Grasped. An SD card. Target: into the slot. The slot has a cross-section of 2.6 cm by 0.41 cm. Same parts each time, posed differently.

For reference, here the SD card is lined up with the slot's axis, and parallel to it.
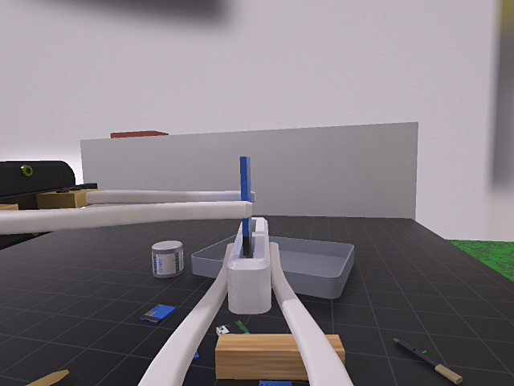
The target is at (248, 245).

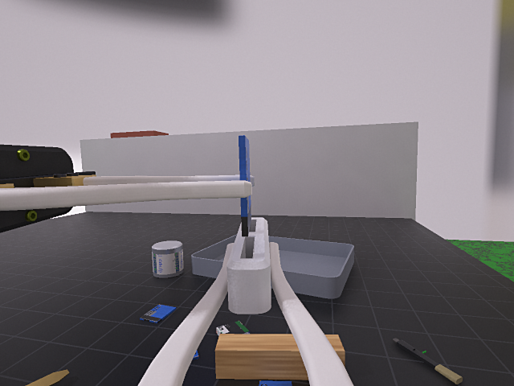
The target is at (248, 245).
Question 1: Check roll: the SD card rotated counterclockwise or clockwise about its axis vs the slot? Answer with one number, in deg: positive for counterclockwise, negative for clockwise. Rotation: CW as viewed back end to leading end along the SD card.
0

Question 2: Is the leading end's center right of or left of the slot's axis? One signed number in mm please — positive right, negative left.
0

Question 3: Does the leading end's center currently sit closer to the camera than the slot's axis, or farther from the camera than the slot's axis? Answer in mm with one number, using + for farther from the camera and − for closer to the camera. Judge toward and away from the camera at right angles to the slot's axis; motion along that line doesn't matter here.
0

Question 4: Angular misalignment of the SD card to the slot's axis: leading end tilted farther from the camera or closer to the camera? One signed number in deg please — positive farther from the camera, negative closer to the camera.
0
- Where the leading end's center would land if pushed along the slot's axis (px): (247, 245)

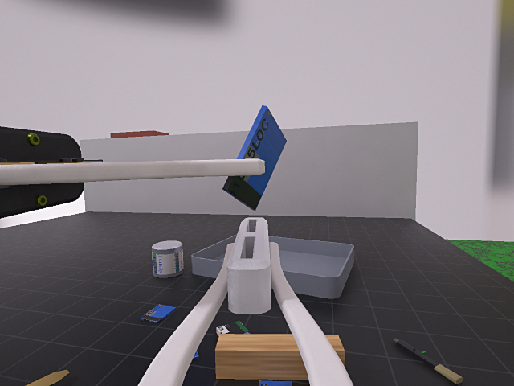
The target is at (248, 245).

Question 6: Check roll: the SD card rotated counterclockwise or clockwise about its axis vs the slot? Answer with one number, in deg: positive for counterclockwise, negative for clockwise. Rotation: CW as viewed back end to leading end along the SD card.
-26

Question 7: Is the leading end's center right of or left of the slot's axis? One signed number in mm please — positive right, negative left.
-2

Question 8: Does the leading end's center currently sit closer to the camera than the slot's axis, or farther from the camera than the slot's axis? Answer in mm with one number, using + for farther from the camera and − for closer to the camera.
0

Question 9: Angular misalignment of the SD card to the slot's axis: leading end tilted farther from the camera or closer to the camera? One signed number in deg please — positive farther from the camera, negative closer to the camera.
-16
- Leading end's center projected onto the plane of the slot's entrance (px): (241, 246)

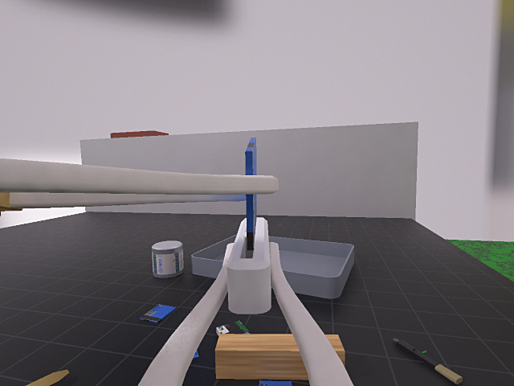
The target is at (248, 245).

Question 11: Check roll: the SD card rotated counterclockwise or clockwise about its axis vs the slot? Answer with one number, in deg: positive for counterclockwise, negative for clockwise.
-1

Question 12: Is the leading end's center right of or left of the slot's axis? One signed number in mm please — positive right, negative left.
2

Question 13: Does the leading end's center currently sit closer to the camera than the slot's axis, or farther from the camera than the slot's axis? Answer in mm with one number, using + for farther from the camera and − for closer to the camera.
-2

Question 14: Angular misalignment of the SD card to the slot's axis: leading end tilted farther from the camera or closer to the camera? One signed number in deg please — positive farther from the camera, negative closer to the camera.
13
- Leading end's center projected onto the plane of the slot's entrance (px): (252, 247)

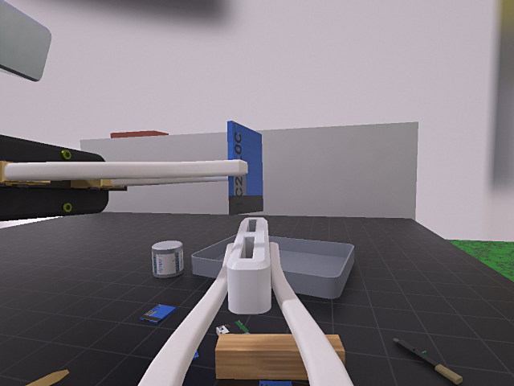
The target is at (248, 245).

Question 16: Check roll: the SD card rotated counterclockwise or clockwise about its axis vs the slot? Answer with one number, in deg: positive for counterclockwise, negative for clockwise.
-24

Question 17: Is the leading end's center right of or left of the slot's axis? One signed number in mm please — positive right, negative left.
0

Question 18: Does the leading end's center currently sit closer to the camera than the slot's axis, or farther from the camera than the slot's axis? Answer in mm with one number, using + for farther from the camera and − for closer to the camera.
4

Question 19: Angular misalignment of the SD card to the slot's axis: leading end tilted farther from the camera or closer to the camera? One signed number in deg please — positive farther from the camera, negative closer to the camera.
-8
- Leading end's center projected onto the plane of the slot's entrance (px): (248, 242)

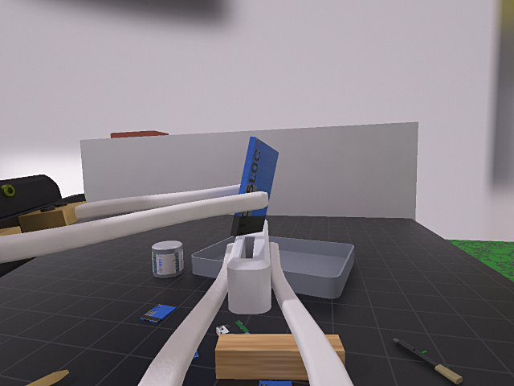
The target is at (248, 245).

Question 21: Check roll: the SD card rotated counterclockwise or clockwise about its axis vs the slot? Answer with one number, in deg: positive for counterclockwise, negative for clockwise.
-21

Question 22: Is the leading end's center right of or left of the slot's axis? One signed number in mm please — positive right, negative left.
0

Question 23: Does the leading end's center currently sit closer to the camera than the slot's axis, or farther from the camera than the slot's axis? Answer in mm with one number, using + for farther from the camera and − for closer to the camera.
-3

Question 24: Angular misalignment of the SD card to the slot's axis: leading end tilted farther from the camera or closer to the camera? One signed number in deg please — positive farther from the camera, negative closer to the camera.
-6
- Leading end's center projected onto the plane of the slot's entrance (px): (248, 247)

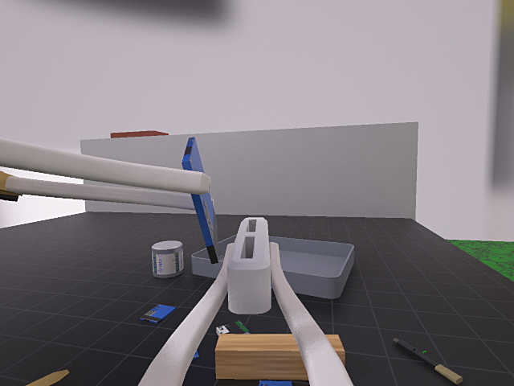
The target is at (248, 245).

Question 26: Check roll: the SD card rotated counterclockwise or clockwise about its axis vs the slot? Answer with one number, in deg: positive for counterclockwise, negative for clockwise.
8

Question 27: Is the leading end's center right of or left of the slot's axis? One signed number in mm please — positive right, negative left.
-12

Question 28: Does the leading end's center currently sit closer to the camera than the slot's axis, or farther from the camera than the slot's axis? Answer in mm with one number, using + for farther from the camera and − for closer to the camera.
-9

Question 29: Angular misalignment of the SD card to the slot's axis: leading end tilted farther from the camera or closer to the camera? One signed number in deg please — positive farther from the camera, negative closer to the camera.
18
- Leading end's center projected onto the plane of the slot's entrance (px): (215, 255)

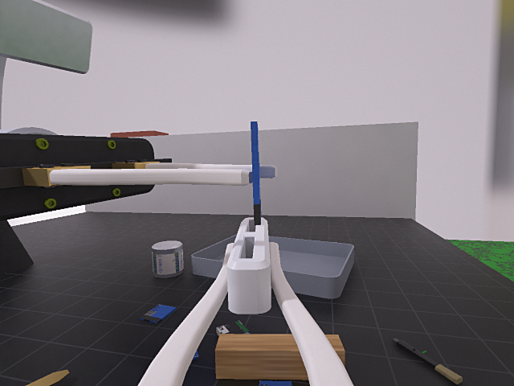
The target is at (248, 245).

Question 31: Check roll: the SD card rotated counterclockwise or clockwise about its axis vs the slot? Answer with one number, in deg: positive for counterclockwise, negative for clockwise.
0

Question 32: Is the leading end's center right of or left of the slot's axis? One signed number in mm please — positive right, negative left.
4

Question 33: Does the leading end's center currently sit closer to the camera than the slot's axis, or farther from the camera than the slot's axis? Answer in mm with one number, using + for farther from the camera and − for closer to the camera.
-2

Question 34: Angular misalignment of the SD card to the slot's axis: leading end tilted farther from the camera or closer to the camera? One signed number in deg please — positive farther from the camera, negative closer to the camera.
-3
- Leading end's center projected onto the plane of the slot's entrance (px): (258, 247)
